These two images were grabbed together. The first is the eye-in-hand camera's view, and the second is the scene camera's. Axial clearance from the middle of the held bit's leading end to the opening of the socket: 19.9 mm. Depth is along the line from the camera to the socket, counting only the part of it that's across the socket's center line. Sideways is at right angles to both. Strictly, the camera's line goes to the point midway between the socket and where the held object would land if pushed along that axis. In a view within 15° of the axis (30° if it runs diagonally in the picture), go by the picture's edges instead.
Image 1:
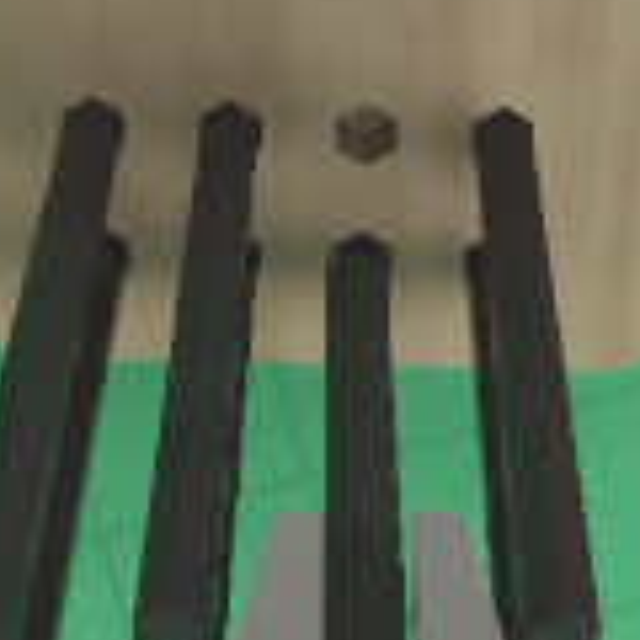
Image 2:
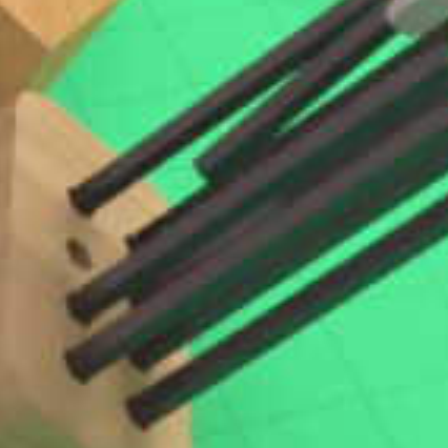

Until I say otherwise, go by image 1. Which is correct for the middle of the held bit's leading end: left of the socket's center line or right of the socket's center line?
left

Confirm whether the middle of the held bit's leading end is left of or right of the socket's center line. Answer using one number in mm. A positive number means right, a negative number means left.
-0.7

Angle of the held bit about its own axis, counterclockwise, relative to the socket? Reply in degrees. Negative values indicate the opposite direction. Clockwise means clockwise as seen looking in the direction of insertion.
2

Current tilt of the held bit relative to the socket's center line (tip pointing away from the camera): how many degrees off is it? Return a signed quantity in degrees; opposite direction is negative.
5

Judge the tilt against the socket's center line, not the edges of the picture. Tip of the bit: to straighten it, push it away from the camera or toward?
Toward
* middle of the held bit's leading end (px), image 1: (355, 280)
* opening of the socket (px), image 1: (366, 135)
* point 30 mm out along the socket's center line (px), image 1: (366, 370)
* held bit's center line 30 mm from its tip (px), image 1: (363, 543)
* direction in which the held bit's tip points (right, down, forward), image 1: [0.00, -0.50, 0.86]
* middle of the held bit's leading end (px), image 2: (204, 172)
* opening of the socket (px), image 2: (79, 254)
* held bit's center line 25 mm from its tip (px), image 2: (360, 42)
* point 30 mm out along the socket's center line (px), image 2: (271, 122)
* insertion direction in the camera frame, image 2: [-0.77, 0.48, 0.42]
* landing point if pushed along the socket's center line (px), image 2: (78, 258)
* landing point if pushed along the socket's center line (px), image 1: (356, 134)
